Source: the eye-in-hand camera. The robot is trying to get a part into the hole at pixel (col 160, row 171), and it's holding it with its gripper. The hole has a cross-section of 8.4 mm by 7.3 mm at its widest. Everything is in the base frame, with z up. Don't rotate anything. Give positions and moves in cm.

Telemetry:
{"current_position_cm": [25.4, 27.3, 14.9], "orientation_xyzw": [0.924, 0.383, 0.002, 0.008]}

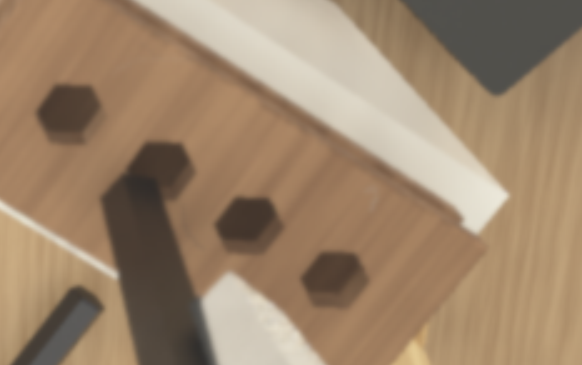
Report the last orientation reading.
[0.924, 0.383, 0.002, 0.008]

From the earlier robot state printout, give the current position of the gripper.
[25.4, 27.3, 14.9]
